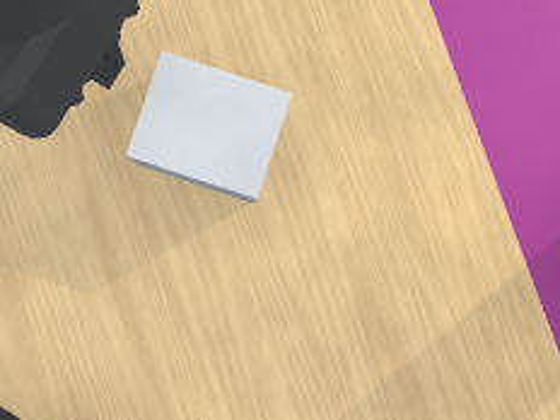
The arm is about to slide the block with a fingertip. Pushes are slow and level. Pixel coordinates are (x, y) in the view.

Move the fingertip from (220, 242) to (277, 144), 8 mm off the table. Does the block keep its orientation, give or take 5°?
No.
